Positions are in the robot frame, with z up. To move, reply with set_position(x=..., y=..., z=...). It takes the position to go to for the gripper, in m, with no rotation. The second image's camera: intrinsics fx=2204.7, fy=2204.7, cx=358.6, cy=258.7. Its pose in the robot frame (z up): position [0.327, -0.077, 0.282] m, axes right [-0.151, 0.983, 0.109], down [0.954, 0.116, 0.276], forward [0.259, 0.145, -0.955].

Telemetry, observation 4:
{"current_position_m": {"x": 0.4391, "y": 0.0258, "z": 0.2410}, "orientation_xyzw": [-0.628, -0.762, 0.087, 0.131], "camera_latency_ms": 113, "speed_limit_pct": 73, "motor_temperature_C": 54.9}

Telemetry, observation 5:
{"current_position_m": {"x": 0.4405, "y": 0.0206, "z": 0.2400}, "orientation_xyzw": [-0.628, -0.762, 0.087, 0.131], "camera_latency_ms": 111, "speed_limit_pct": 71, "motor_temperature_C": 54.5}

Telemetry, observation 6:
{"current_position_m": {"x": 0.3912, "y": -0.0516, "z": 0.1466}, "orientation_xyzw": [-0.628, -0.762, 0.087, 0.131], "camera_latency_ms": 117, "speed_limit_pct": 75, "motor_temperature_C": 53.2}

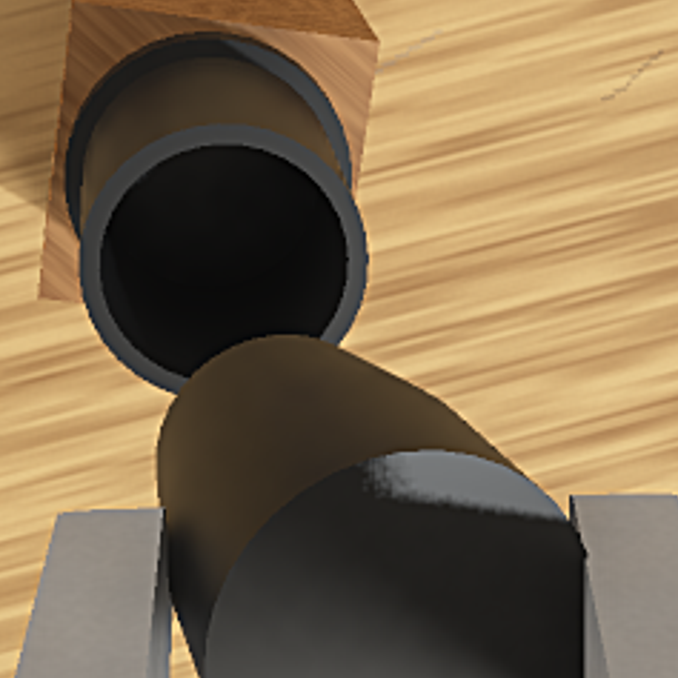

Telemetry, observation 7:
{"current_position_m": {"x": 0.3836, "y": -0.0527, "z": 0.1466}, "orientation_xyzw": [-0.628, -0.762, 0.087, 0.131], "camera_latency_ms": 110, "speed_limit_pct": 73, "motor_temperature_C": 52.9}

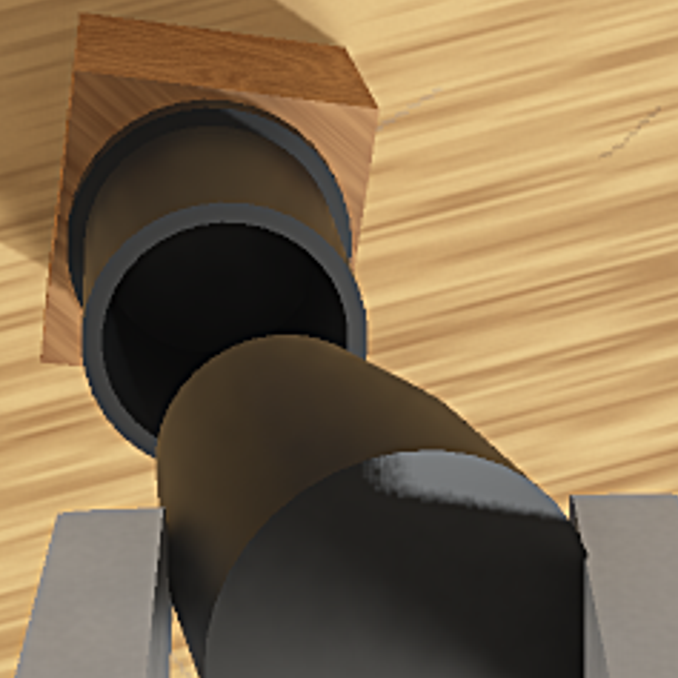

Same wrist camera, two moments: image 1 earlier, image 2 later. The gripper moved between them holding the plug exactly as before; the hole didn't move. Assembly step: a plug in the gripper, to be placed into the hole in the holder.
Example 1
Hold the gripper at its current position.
set_position(x=0.3836, y=-0.0527, z=0.1466)

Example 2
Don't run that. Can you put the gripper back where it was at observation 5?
set_position(x=0.4405, y=0.0206, z=0.2400)
